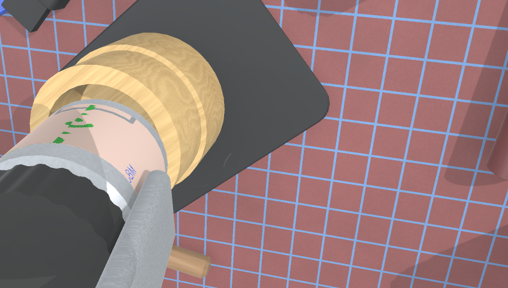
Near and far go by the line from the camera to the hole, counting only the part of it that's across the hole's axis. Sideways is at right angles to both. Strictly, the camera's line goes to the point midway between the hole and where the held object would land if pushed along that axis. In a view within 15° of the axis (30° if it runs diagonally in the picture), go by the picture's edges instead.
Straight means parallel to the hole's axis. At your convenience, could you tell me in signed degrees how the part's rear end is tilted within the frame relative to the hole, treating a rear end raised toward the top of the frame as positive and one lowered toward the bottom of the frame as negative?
-7.5°
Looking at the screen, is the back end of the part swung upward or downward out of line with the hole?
downward
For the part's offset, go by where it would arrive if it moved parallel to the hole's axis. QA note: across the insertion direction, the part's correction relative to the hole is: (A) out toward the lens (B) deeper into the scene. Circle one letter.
B
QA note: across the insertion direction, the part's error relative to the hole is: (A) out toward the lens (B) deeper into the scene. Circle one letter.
A
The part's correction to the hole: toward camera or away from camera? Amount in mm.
Away from camera, 5.8 mm.
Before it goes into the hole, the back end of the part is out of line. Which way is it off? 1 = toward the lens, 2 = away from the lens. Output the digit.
1
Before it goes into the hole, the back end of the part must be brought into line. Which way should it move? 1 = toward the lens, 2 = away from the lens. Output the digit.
2
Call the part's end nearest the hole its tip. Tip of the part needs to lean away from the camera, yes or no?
No
